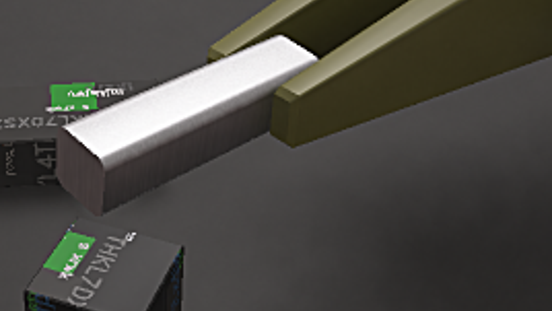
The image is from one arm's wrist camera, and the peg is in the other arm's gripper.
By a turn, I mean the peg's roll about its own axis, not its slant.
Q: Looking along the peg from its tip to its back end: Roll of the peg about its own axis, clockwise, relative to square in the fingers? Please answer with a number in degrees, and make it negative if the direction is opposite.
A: 5

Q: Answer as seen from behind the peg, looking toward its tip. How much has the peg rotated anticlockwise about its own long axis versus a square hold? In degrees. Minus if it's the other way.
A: 5
